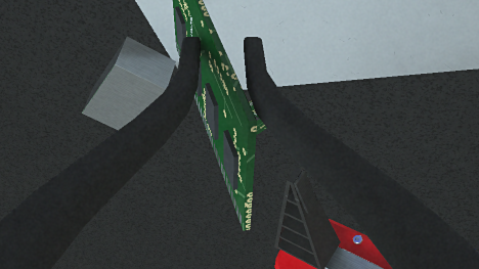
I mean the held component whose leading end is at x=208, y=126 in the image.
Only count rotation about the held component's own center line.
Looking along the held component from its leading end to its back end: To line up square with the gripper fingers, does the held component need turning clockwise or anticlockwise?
Anticlockwise
